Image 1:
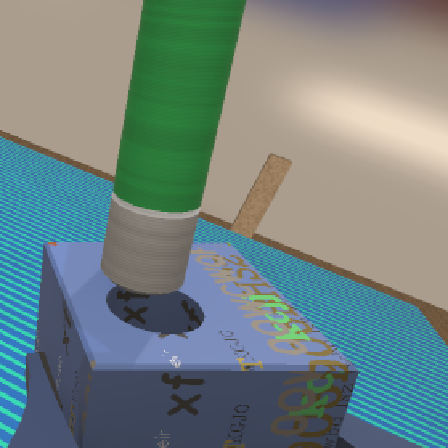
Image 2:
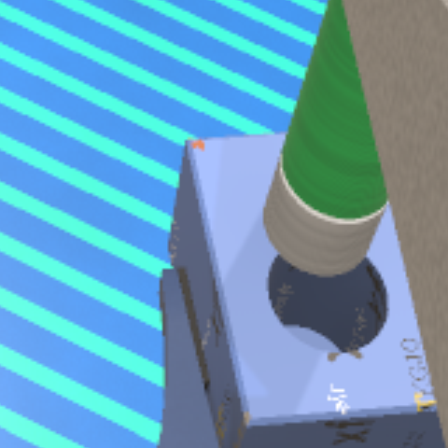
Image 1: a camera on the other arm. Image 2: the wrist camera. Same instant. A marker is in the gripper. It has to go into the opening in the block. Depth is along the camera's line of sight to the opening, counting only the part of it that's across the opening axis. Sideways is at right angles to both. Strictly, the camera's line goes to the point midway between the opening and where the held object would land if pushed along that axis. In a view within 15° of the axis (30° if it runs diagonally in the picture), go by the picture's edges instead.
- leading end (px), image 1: (140, 277)
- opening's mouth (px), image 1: (154, 306)
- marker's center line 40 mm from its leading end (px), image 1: (191, 10)
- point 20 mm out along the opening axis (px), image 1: (175, 176)
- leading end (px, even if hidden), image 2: (315, 228)
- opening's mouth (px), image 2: (327, 293)
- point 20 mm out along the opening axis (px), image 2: (356, 204)
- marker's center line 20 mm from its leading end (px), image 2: (348, 137)
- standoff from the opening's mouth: 0 mm
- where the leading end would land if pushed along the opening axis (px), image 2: (314, 229)
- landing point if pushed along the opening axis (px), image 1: (140, 279)
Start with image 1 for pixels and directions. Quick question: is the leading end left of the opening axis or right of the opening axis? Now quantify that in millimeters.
left, 2 mm
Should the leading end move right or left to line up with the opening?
right
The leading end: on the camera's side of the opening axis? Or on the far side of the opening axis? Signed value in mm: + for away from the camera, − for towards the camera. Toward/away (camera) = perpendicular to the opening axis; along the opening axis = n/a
7
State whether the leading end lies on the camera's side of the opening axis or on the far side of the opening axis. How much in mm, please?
far side, 7 mm
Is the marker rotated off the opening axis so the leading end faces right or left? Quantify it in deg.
left, 2°
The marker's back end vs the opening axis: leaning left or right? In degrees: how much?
right, 2°
